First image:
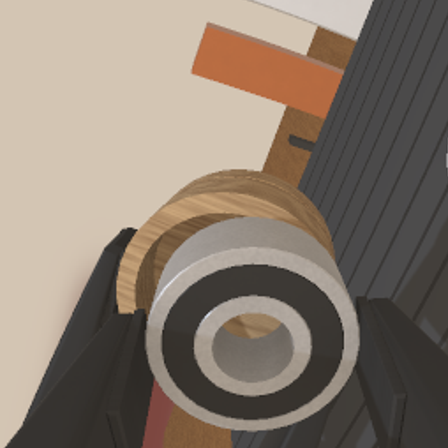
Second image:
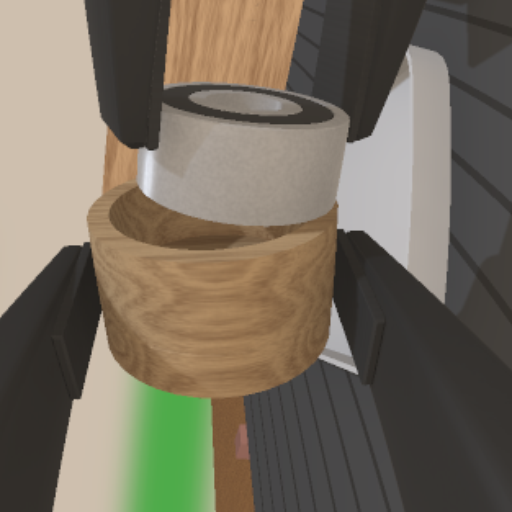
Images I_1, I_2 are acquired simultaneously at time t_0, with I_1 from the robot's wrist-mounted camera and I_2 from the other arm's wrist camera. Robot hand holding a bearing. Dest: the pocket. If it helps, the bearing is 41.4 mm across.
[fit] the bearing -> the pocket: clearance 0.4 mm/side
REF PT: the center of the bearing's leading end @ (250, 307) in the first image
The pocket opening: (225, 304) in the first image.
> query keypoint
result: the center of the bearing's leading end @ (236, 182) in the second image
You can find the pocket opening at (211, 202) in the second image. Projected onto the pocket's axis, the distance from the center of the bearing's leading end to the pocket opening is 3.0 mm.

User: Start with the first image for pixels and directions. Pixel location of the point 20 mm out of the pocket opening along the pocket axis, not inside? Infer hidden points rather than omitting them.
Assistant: (210, 345)

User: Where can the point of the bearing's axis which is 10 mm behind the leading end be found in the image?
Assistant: (252, 330)

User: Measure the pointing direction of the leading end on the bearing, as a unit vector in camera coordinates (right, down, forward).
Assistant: [-0.03, -0.40, 0.92]

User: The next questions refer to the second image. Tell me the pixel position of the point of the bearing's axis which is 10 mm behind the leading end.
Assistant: (242, 136)

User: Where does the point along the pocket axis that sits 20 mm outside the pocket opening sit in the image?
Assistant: (206, 106)

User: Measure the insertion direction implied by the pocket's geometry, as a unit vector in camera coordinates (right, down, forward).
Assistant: [0.06, 0.91, 0.40]

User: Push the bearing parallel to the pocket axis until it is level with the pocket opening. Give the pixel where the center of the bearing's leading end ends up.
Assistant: (237, 196)

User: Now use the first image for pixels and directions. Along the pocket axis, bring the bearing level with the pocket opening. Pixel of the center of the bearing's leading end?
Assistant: (252, 302)

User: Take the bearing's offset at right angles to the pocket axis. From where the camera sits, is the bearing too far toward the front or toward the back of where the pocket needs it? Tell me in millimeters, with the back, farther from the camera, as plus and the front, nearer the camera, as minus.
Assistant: -2.5 mm

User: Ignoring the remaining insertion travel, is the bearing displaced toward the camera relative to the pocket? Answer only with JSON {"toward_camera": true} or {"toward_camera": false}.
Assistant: {"toward_camera": true}

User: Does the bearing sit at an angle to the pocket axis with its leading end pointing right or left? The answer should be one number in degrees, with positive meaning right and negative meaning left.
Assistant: -8

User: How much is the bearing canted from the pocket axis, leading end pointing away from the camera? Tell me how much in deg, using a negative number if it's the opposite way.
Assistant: -2

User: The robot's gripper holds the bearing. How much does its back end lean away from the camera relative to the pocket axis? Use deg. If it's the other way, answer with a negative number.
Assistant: 2
